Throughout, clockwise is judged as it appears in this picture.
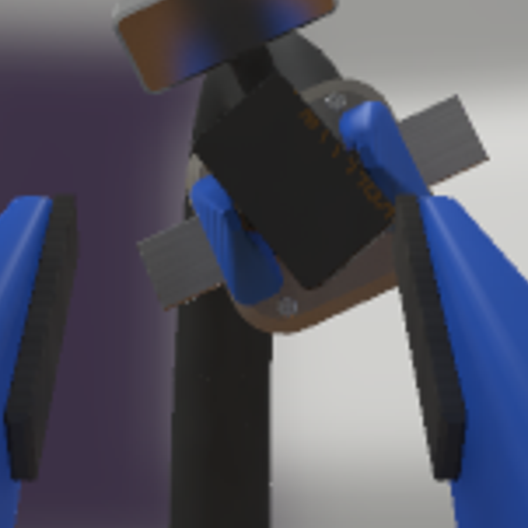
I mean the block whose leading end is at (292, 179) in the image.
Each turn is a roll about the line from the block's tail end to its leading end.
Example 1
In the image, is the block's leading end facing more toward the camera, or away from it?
Toward
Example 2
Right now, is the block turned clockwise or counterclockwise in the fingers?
Counterclockwise
